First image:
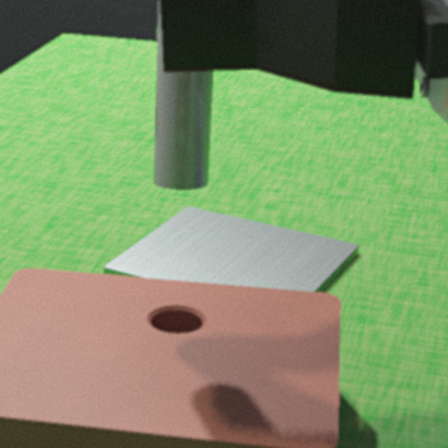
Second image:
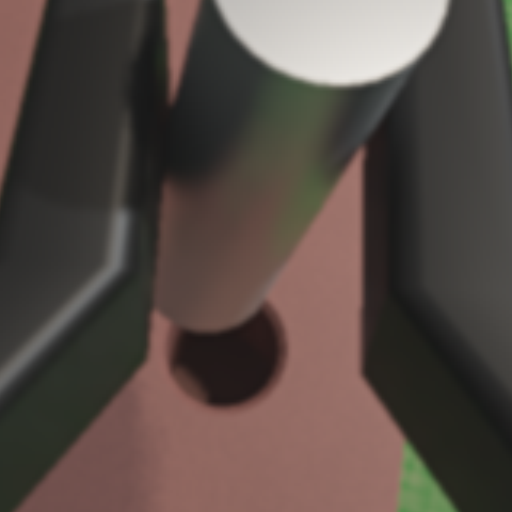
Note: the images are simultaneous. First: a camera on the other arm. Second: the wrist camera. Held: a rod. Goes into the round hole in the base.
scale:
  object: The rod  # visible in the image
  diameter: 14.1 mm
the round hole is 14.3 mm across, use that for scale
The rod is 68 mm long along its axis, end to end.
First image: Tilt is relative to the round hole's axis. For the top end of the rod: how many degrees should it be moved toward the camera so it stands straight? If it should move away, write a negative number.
+7°

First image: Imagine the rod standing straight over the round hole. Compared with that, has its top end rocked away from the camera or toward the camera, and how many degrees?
Away from the camera, 7 degrees.

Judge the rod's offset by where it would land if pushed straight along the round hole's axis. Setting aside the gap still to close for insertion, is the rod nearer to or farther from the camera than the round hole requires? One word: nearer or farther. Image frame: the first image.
nearer

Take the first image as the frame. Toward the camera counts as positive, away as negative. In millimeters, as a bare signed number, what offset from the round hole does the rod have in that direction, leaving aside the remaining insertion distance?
1.8
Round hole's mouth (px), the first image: (176, 319)
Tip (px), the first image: (180, 182)
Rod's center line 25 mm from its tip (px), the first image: (184, 84)
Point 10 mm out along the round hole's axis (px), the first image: (177, 286)
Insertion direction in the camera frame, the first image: [0.01, 0.88, 0.47]
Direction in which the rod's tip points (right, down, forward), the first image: [-0.01, 0.93, 0.37]
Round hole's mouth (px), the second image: (222, 346)
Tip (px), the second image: (204, 260)
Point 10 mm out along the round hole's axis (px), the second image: (222, 329)
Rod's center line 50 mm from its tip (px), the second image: (282, 81)
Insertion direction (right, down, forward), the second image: [0.02, 0.46, 0.89]
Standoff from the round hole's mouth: 40.6 mm
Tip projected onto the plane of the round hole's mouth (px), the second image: (207, 346)
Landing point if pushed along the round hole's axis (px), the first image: (176, 322)

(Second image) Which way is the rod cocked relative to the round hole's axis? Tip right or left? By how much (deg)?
Left, 7 degrees
